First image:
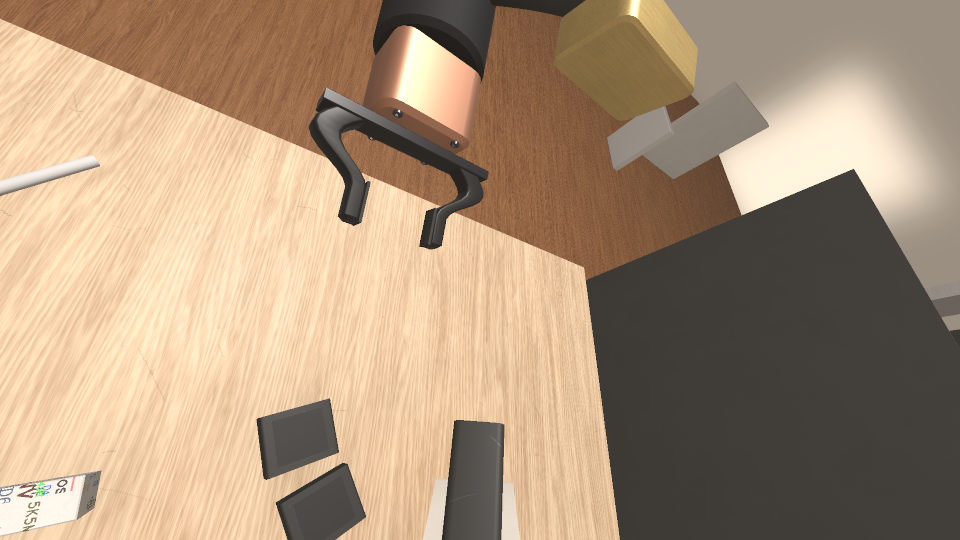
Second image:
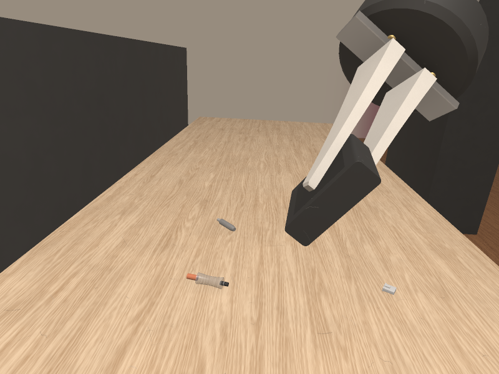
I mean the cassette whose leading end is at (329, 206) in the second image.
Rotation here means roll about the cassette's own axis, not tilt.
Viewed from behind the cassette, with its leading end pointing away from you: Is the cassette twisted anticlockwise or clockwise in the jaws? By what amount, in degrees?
0.1° anticlockwise
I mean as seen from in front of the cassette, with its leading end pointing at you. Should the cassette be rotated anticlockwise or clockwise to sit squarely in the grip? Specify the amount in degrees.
0.1° anticlockwise
